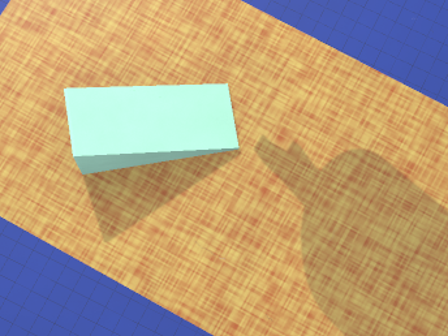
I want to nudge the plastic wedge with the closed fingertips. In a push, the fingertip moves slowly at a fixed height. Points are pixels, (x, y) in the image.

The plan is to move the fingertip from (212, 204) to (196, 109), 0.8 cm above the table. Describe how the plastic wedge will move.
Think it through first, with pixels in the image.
In the image, it goes mostly up.
The center of mass is at (131, 126).
The push's line passes right of the center of mass.
Pushing up, right of the center of mass, turns it counterclockwise.
Answer: It slides, and turns counterclockwise by about 30° (seen from above).
